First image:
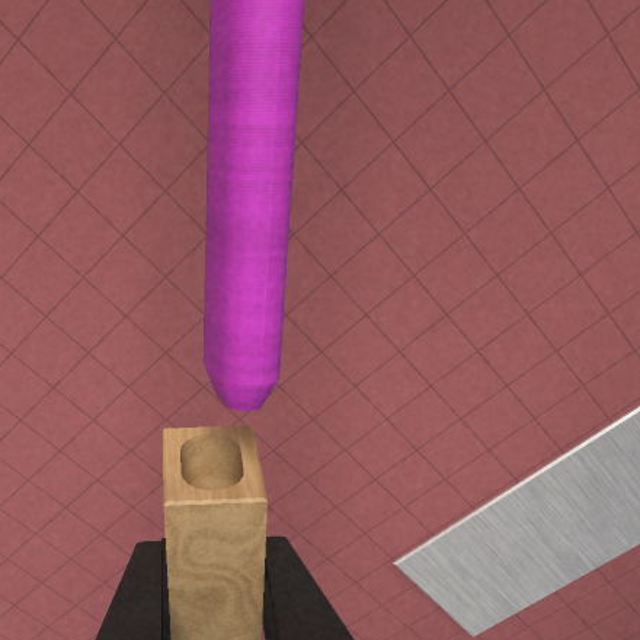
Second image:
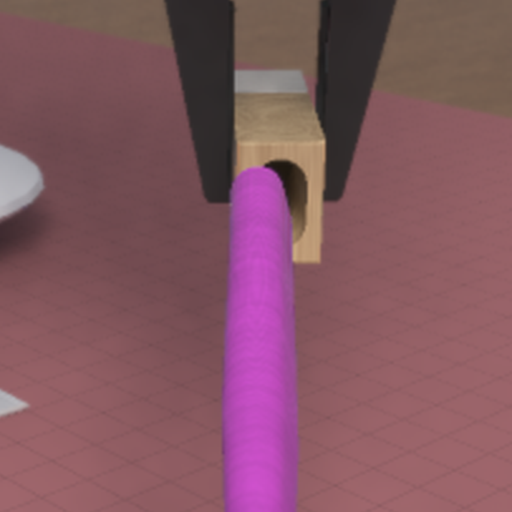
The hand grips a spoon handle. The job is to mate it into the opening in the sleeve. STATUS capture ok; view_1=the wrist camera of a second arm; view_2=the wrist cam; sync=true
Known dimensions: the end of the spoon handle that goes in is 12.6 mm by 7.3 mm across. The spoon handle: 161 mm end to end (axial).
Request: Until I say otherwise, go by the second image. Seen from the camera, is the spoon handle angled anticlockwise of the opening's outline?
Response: Yes
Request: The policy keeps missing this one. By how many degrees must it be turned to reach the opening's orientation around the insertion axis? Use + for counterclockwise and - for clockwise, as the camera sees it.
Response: -16°
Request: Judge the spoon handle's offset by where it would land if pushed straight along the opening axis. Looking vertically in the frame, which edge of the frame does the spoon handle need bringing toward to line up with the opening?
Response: The bottom edge
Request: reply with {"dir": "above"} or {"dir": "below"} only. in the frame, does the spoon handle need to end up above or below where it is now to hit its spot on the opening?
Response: {"dir": "below"}
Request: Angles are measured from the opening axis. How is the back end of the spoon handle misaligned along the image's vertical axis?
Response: Tilted down
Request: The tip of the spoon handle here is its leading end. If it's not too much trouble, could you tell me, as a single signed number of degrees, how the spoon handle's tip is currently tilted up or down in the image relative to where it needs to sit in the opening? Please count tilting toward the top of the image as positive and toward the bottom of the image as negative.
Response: +10°
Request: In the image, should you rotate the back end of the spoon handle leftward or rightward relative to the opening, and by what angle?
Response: Rightward, 2°
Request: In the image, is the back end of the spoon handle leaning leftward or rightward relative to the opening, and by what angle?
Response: Leftward, 2°
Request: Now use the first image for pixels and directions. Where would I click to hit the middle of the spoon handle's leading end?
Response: (239, 400)
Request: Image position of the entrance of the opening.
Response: (211, 460)
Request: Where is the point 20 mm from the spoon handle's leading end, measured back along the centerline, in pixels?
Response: (246, 230)
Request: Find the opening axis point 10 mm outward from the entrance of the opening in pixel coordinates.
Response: (210, 396)
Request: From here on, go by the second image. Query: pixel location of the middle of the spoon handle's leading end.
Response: (262, 196)
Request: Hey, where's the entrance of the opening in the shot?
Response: (279, 204)
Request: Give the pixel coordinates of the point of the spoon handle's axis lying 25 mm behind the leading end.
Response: (261, 280)
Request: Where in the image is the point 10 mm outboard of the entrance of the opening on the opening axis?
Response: (283, 223)
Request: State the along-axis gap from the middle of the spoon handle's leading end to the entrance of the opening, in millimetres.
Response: 11.7
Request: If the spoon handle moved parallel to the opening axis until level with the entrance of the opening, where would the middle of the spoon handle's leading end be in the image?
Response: (258, 175)
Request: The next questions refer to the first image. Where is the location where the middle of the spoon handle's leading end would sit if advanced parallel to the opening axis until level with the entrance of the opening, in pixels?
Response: (238, 478)
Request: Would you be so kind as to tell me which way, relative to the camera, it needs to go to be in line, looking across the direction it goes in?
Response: Away from the camera
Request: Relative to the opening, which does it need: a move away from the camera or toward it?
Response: away
